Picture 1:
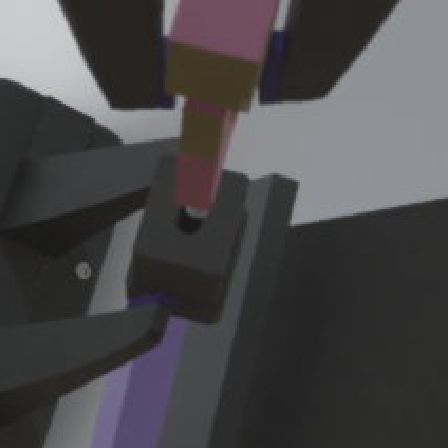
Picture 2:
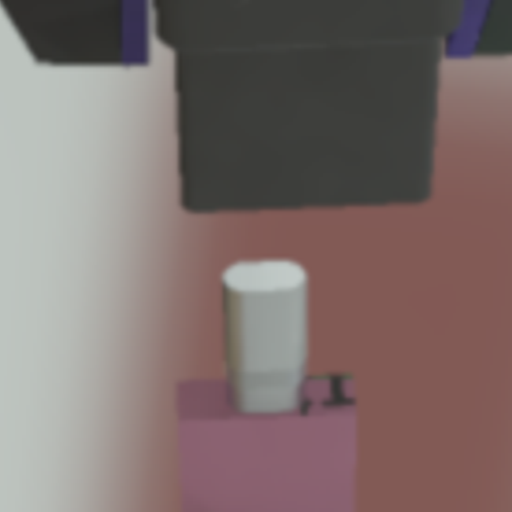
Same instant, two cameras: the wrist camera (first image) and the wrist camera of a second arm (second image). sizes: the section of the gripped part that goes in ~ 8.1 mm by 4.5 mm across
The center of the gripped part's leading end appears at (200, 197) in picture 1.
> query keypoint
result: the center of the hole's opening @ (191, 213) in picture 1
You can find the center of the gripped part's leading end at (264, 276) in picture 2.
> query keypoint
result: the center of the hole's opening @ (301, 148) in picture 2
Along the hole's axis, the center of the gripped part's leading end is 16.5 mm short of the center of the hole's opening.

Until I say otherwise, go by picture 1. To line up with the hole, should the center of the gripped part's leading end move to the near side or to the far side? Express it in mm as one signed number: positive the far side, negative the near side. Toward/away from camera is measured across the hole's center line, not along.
3.6
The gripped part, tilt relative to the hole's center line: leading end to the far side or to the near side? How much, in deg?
Near side, 0.2°
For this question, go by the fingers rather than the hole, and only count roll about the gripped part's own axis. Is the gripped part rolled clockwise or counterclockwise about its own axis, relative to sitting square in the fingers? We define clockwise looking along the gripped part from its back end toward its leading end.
Clockwise
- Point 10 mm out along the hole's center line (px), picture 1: (193, 193)
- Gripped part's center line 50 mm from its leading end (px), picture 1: (221, 52)
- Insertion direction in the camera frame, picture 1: [0.02, 0.21, 0.98]
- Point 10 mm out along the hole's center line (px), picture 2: (300, 235)
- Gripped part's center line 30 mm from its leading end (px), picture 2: (266, 489)
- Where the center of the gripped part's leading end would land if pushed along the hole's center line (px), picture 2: (263, 137)
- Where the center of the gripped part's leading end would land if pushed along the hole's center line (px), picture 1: (196, 232)
